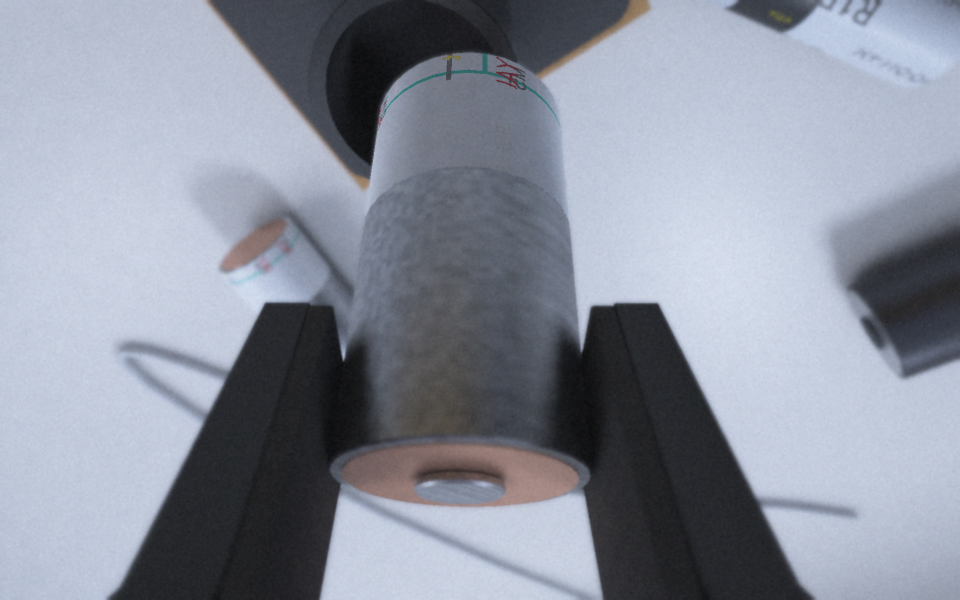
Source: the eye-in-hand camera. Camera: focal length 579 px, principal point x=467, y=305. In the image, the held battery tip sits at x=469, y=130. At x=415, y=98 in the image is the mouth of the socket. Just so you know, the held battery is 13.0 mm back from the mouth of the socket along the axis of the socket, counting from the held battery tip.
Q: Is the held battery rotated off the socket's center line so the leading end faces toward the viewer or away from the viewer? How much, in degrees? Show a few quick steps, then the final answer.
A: Leading end at x=469, y=130
50 mm back along its center line: x=460, y=481
If it were straight, that would be at x=457, y=378
The difference has a component of 130.4 px away from the viewer
At about 7.47 px/mm, that's 130.4 / 7.47 = 17.5 mm
Its back end leans asin(17.5 / 50) = 20° that way, so its leading end points toward the viewer
=> 20° toward
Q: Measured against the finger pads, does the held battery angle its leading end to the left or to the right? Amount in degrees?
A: 1° right
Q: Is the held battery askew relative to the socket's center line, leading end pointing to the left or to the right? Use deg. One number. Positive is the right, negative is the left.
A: -4
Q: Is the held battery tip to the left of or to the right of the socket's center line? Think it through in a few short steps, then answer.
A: Leading end at x=469, y=130, socket at x=415, y=98
Gap along the axis ≈ 13.0 mm
Pushed straight in, it lands at x=471, y=100
Its miss has a component of 55.6 px to the right
Scale that way ≈ 6.2 px/mm
Offset = 55.6 / 6.2 = 9.0 mm
=> Right
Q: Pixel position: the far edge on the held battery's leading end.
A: x=454, y=190
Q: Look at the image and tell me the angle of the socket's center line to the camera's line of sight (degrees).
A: 19
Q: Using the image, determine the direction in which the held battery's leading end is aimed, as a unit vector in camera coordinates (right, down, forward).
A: [0.02, -0.86, 0.52]
